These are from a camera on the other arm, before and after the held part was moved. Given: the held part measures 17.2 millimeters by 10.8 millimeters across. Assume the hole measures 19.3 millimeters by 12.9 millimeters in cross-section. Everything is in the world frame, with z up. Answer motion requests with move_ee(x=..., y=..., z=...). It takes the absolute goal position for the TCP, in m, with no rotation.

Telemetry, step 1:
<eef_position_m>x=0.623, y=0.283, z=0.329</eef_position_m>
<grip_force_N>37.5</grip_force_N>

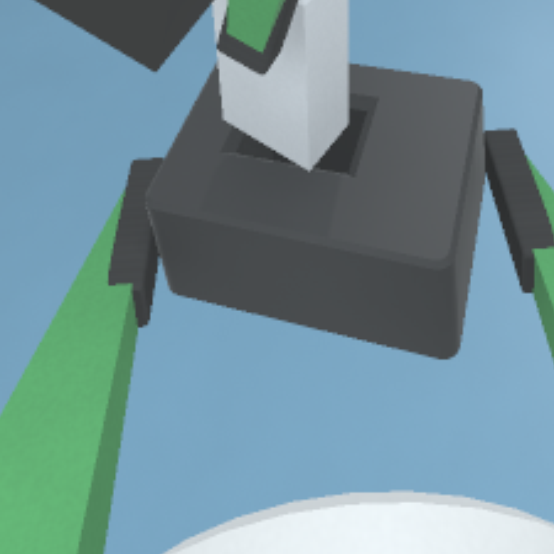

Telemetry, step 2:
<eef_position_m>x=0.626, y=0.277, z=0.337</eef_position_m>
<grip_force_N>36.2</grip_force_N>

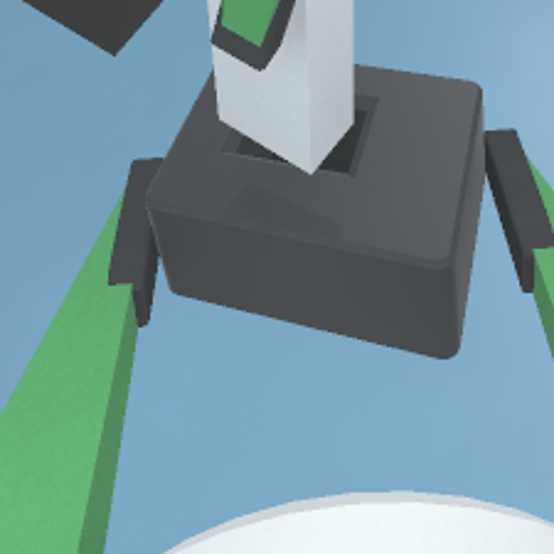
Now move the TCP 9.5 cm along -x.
move_ee(x=0.531, y=0.277, z=0.337)

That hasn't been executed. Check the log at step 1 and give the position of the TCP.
x=0.623, y=0.283, z=0.329
